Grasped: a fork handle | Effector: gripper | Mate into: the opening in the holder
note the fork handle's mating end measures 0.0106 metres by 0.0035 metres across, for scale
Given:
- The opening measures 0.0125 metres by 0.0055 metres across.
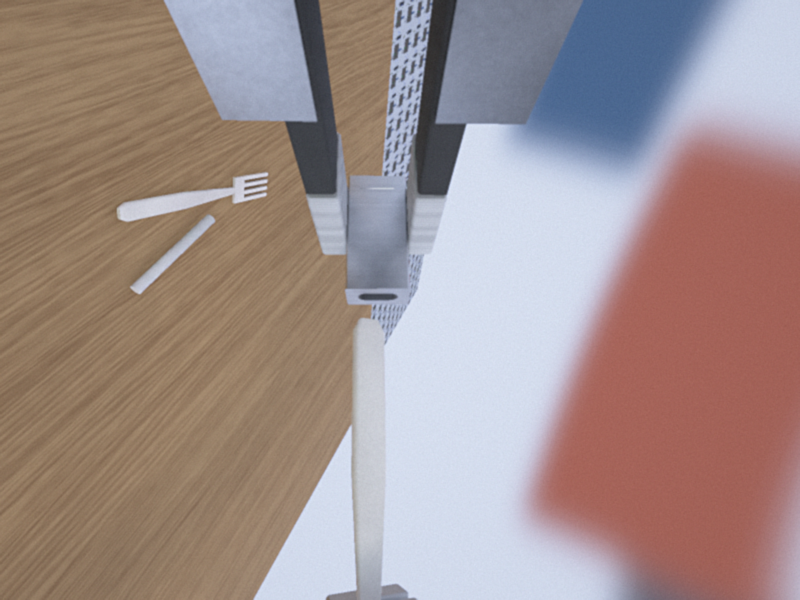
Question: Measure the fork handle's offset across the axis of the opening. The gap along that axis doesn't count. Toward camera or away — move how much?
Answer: 4 mm toward the camera.
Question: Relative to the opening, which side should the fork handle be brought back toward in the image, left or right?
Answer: Right
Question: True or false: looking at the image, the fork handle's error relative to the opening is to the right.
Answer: False
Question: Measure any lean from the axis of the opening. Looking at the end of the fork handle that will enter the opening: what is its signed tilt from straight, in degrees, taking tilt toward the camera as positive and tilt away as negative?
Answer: 3.4°
